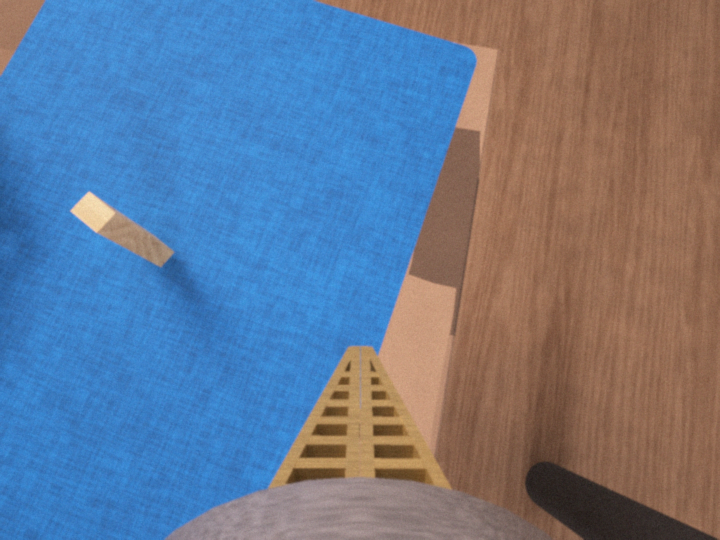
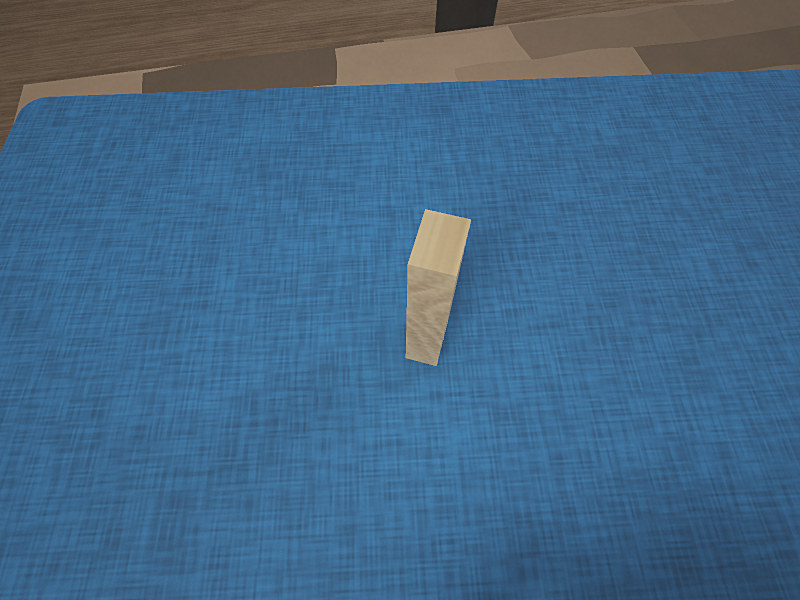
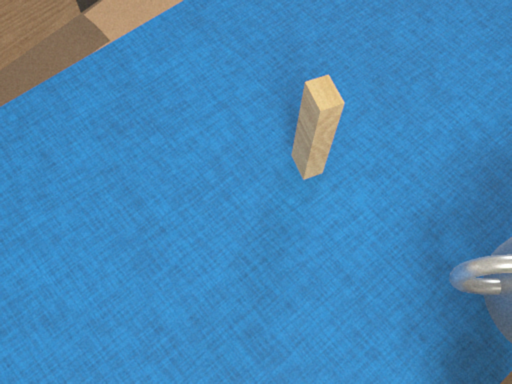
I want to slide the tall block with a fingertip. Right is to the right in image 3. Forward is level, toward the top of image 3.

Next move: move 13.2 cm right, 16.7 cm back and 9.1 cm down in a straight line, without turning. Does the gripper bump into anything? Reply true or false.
false
